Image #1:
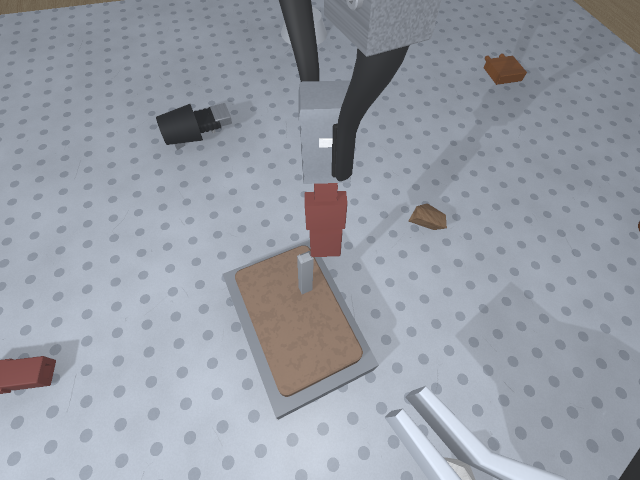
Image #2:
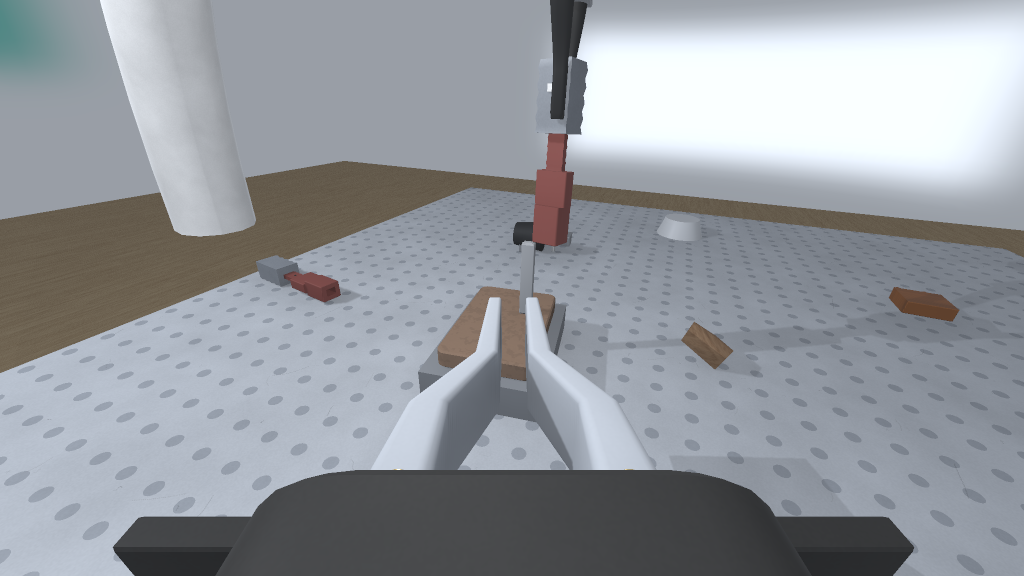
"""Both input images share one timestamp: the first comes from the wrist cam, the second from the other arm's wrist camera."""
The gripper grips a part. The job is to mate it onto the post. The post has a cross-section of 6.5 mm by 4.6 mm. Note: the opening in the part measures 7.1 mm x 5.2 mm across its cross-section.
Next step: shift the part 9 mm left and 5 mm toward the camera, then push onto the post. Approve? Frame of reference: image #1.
No. Tilt the part's upper end 3° right and 4° toward the camera, pivoting on its bottom. Twist it 23° counterclockwise, as seen from its upper end. Then make that move, and guide it straight on.

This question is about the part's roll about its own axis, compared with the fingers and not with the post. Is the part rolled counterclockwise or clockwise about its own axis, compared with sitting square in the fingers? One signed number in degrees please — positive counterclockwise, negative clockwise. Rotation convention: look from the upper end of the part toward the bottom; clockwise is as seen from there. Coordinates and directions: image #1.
-23

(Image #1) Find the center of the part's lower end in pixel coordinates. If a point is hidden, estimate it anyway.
(325, 246)

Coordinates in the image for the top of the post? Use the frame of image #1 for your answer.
(305, 256)

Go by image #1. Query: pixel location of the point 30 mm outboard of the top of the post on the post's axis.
(305, 221)

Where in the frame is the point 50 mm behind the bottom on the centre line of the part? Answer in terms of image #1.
(325, 169)

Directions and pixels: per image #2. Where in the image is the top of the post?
(528, 241)

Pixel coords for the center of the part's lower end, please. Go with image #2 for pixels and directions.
(549, 242)

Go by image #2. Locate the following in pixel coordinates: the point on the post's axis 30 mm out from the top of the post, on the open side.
(531, 181)

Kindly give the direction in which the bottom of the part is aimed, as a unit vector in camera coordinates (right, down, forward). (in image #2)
[-0.04, 0.93, 0.37]

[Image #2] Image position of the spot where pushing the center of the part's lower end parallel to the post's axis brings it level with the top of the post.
(549, 243)

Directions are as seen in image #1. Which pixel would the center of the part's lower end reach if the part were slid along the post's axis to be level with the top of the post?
(325, 247)

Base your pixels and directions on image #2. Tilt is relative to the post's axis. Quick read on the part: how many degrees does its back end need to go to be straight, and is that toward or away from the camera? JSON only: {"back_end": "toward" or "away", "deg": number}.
{"back_end": "toward", "deg": 5}
